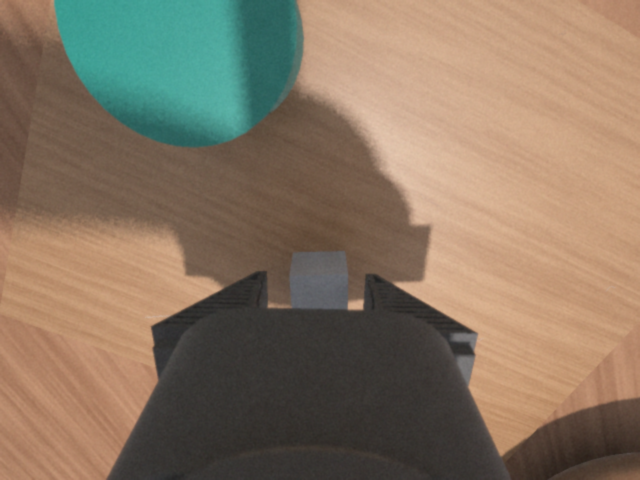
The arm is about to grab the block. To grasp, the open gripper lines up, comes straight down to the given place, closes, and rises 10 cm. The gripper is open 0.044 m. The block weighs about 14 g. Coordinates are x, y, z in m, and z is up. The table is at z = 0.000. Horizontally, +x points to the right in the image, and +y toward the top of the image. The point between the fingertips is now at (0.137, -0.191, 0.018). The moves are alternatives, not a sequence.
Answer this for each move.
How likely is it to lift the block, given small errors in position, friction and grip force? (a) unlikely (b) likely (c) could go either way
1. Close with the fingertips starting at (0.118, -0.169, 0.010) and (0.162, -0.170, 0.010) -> a
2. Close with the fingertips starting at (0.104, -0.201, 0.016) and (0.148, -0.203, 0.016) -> a
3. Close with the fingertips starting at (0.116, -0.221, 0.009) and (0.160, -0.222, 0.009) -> a
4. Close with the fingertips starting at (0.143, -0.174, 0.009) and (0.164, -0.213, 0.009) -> c
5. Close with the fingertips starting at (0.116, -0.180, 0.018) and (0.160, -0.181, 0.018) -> b
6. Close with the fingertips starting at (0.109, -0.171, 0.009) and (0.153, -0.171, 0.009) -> a
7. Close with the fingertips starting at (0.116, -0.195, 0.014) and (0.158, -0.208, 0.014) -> b
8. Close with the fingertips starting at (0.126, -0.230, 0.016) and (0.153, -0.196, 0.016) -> a
